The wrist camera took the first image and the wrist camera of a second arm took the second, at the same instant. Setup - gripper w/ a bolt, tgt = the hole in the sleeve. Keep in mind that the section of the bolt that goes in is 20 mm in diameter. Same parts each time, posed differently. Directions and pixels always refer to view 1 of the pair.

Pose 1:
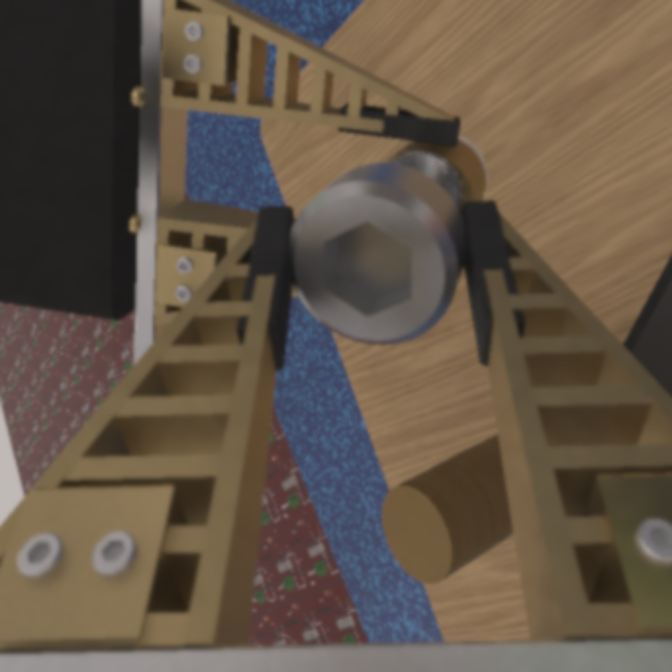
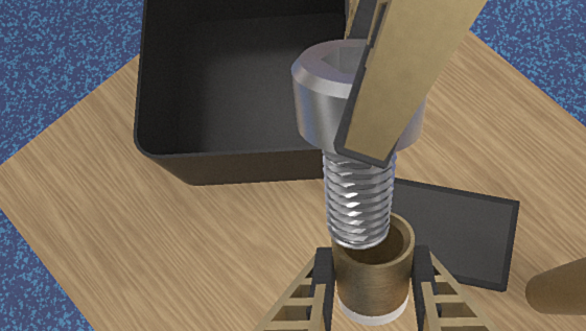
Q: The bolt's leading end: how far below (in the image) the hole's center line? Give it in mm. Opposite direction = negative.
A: -4.6
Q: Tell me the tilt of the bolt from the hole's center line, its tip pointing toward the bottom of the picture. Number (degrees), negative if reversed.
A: -3
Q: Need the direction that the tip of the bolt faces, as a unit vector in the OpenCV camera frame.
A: [0.25, -0.29, 0.92]
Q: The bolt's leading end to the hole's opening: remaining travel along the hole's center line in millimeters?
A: 3.1 mm

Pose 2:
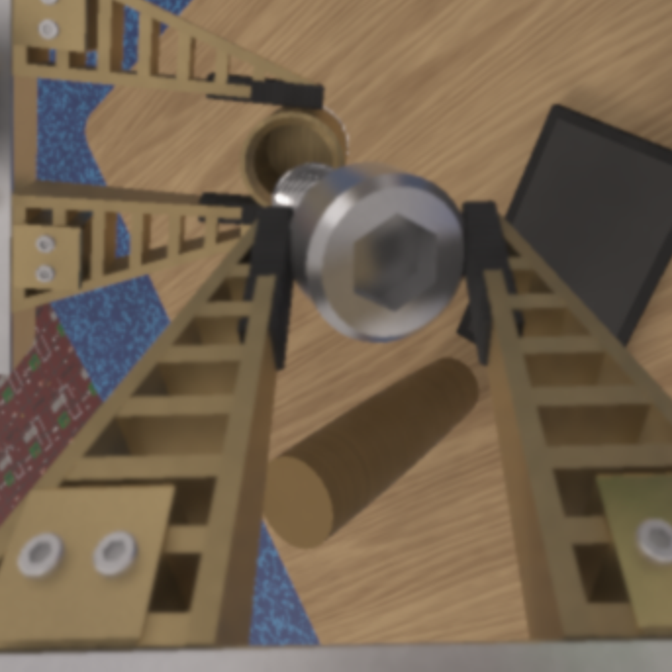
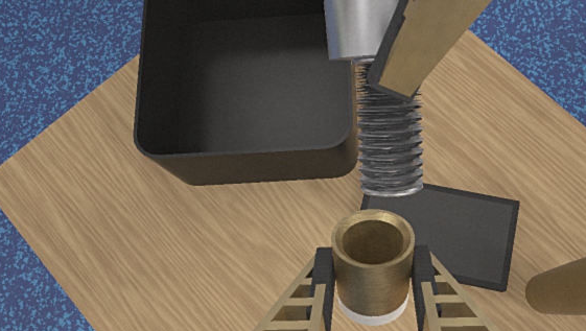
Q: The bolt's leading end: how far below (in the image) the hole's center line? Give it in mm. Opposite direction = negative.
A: 6.5
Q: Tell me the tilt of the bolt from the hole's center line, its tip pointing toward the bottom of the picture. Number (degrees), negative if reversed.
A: 0
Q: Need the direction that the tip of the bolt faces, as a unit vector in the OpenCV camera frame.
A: [-0.37, -0.21, 0.91]
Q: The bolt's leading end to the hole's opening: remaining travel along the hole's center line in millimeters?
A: 14.4 mm

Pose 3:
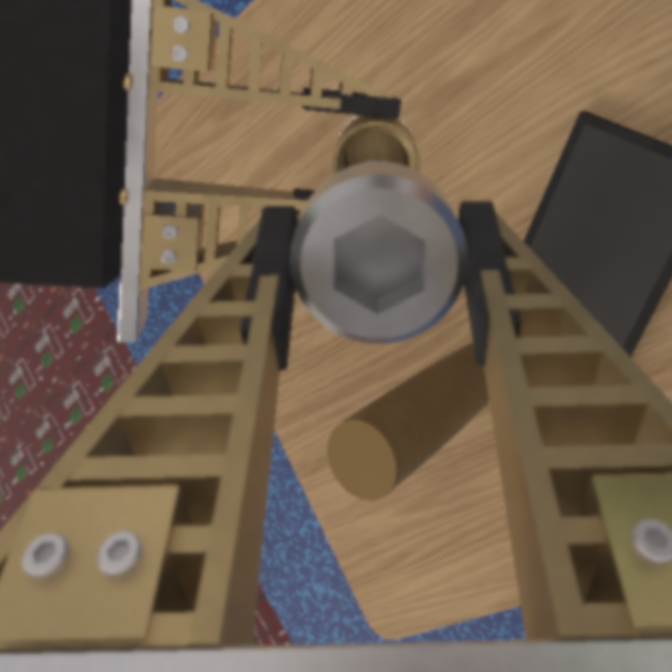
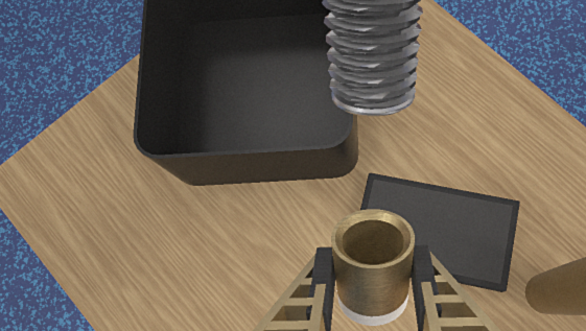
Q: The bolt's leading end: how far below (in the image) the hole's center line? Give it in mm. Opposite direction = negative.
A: 0.0
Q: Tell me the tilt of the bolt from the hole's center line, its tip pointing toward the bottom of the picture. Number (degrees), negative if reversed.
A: 0
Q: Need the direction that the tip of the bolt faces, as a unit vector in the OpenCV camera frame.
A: [0.00, -0.23, 0.97]
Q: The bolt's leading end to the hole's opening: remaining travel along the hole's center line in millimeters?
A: 45.9 mm
